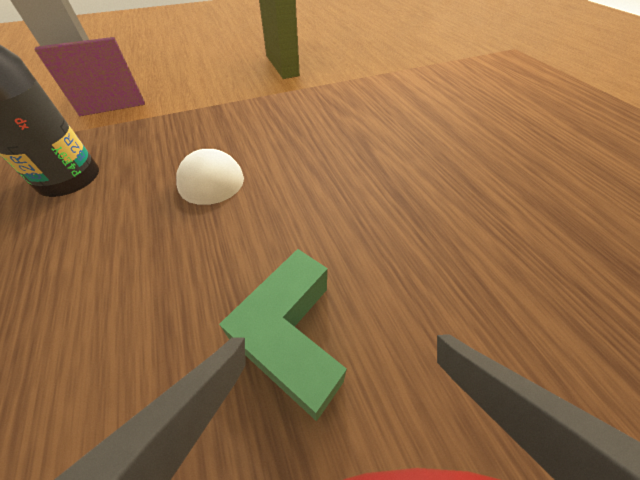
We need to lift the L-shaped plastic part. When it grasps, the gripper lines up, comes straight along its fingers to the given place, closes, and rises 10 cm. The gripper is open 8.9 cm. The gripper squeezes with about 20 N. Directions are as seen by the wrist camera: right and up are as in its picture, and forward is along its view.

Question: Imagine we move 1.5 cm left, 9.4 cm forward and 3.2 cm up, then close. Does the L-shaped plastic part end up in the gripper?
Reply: No

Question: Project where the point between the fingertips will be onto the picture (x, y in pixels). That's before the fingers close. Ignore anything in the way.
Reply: (313, 264)

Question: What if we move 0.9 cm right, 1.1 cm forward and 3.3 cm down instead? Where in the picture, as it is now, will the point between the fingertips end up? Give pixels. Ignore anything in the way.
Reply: (358, 407)

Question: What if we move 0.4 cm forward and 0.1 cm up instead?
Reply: (340, 344)

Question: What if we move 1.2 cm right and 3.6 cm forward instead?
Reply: (357, 327)

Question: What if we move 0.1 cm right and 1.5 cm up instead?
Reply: (344, 317)

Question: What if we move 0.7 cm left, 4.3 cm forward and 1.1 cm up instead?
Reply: (325, 305)

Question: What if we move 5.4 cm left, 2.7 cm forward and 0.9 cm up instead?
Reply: (241, 315)

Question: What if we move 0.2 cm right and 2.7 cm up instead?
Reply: (344, 291)
